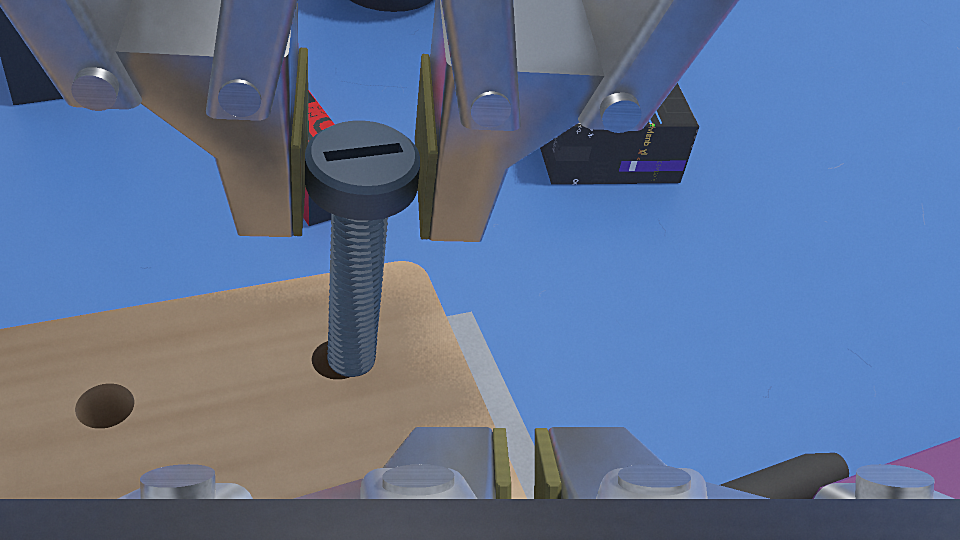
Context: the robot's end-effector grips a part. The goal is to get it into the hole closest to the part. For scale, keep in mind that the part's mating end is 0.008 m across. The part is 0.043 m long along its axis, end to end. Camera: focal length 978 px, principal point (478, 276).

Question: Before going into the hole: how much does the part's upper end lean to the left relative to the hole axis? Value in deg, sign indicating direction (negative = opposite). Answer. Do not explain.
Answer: -1.0
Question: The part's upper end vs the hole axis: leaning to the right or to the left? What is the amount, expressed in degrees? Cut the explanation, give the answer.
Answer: Right, 1.0°
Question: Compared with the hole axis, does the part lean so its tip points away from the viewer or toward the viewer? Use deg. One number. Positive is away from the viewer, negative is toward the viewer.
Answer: 0.5
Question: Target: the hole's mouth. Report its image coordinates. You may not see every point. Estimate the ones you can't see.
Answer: (338, 359)
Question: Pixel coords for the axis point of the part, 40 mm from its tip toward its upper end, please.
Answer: (362, 169)
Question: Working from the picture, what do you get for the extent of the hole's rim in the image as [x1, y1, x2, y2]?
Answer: [311, 339, 363, 379]
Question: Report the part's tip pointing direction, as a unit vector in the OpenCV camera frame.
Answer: [-0.13, 0.69, 0.71]
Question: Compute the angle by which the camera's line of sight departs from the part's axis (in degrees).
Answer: 39.2°
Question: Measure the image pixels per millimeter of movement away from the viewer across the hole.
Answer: 4.8
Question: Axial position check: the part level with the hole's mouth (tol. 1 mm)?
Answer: Yes
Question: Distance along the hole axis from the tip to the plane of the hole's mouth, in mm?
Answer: 0.2 mm
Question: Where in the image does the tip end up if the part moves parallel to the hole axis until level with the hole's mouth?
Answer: (351, 360)
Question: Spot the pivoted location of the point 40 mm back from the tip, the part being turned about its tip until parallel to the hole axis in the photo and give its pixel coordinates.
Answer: (357, 167)
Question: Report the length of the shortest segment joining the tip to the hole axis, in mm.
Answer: 2.2 mm
